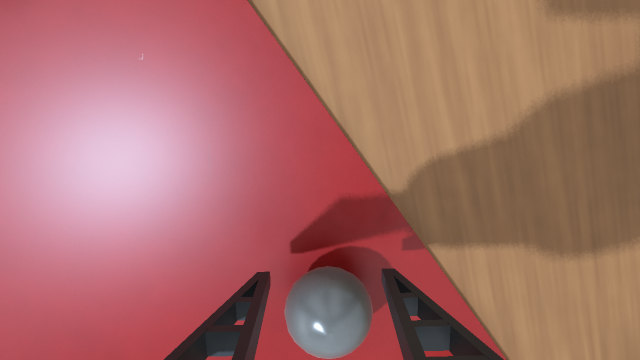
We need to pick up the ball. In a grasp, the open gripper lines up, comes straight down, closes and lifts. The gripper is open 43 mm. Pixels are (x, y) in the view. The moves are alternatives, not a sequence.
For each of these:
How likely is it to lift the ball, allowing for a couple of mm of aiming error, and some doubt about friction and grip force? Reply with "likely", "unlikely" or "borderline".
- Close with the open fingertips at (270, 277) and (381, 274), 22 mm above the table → unlikely
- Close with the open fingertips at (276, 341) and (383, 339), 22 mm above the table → borderline
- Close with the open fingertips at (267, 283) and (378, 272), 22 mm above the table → unlikely
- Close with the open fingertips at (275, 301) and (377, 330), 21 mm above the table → likely
